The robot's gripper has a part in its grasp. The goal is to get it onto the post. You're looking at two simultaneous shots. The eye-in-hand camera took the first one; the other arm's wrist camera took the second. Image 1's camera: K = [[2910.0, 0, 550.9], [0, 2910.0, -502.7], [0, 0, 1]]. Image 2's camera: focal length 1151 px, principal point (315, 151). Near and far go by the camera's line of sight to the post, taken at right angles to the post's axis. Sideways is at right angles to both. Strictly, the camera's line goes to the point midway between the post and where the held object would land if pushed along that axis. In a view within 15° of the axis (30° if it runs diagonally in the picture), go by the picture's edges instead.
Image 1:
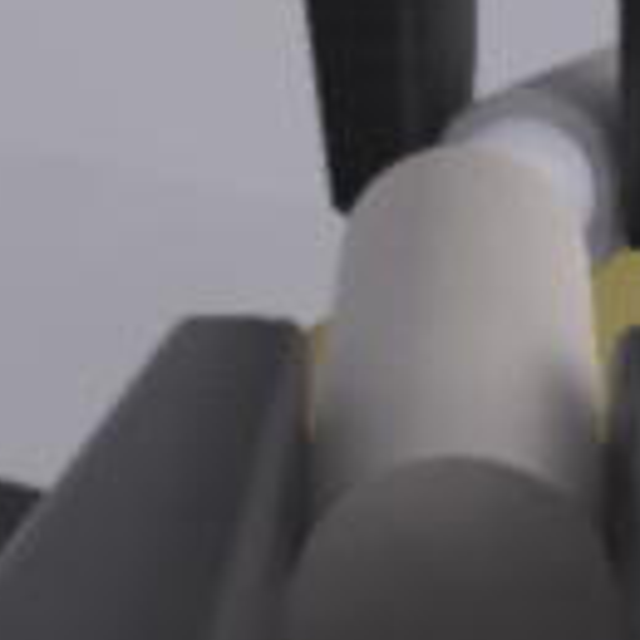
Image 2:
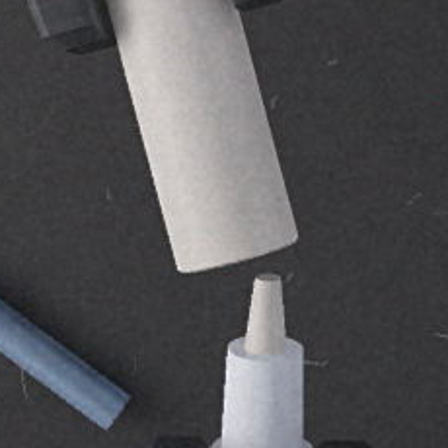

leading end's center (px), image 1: (463, 264)
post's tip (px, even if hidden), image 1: (420, 247)
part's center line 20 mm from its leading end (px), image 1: (459, 399)
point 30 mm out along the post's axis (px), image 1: (235, 348)
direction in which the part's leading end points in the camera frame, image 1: [-0.02, -0.09, 1.00]
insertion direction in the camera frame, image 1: [0.27, 0.08, 0.96]
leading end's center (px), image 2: (239, 255)
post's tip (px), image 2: (268, 277)
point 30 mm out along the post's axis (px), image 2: (276, 26)
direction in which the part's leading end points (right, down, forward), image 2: [0.26, 0.97, 0.02]
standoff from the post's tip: 2.5 mm
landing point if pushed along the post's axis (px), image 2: (238, 275)
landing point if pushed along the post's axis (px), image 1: (475, 257)
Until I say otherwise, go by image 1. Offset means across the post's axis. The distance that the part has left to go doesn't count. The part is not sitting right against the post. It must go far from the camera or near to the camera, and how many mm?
Far from the camera, by 2.8 mm.
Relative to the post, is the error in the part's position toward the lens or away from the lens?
Toward the lens
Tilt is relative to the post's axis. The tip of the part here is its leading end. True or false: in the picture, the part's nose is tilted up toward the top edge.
True
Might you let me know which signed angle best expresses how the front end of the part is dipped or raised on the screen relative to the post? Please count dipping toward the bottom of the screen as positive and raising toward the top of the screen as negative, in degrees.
-17°
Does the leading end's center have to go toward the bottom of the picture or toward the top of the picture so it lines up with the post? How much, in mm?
2.1 mm up
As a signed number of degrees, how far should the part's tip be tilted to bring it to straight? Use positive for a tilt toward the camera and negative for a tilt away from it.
+10°
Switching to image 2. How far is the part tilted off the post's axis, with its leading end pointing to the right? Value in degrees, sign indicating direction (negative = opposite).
17
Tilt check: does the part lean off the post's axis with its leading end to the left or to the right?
right
